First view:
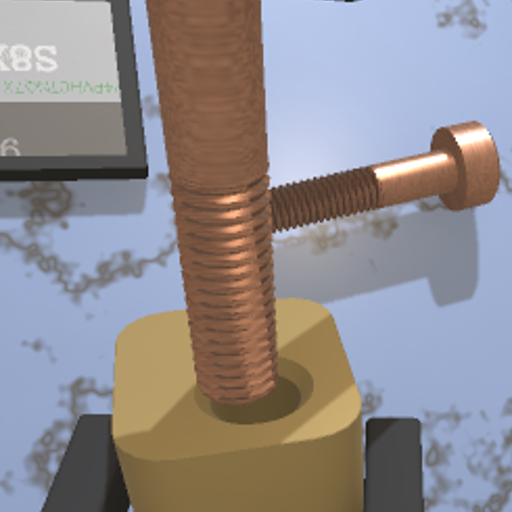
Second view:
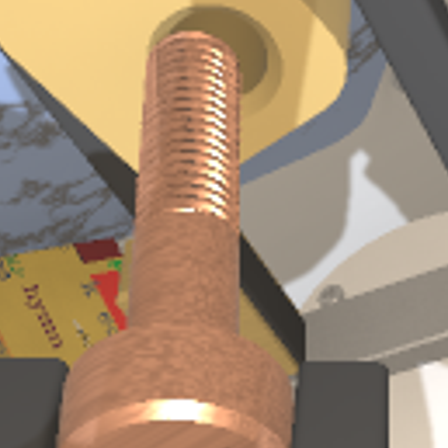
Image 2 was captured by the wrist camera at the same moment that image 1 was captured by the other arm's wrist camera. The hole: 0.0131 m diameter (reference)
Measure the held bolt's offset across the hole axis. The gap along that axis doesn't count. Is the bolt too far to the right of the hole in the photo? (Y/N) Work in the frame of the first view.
N
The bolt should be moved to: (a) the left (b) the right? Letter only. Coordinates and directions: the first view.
b
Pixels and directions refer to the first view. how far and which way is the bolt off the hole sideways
2.1 mm left
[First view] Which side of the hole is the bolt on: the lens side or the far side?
the far side
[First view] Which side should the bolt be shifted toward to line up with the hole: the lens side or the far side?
the lens side
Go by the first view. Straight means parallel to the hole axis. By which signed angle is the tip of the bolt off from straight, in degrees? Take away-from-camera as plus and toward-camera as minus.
+5°
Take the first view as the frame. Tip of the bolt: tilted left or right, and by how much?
Left by 2°
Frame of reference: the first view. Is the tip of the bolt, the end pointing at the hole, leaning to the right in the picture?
No
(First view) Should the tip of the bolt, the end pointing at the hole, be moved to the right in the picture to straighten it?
Yes
